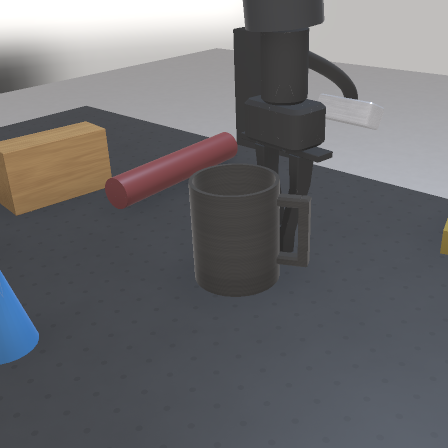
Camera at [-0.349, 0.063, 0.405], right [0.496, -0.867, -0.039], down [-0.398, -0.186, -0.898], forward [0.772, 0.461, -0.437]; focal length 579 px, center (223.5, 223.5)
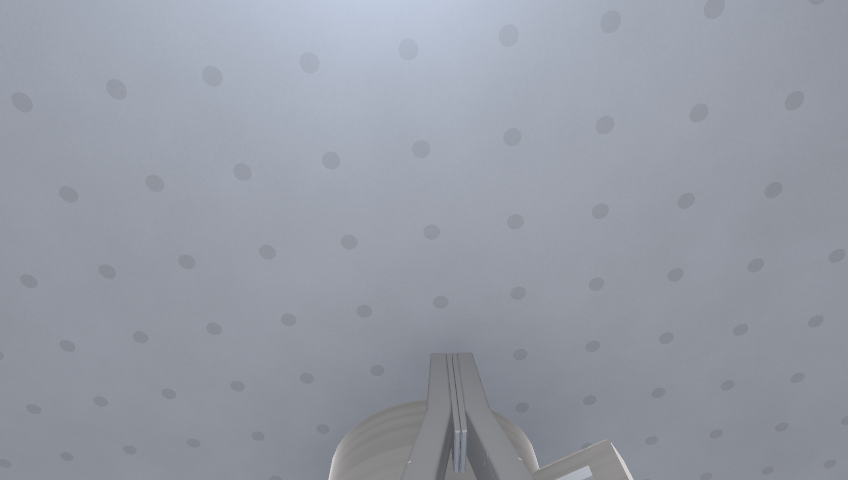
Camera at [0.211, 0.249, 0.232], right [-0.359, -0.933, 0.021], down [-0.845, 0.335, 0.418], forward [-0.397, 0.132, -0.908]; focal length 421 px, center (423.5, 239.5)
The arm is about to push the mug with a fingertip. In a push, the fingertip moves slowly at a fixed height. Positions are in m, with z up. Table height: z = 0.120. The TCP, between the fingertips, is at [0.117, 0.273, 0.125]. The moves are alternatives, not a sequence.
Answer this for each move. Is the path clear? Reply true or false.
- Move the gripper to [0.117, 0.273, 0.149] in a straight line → true
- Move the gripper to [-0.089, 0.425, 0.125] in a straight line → false
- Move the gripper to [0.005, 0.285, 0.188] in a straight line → false
